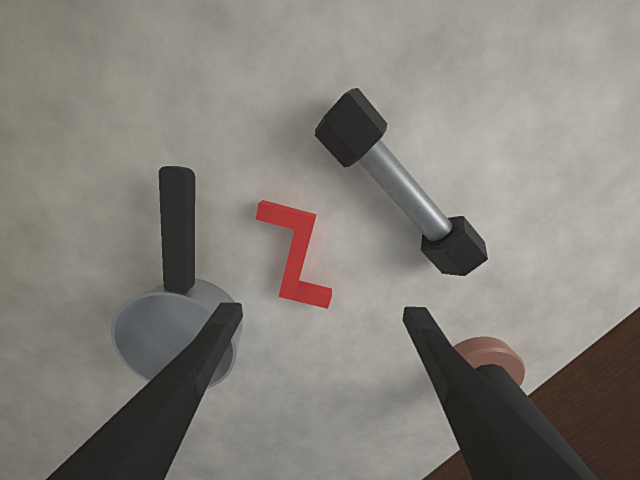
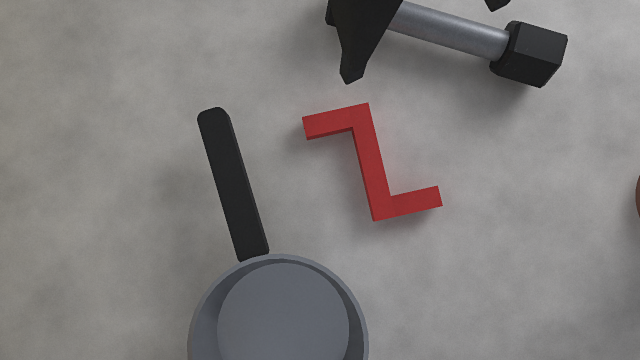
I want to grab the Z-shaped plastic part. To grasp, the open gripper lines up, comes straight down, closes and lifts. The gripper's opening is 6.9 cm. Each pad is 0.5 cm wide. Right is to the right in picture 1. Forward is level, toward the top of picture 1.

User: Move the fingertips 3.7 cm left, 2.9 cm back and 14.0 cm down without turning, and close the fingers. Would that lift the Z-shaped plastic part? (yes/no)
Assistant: yes

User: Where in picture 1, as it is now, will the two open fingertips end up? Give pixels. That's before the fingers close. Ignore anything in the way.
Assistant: (254, 251) and (321, 252)
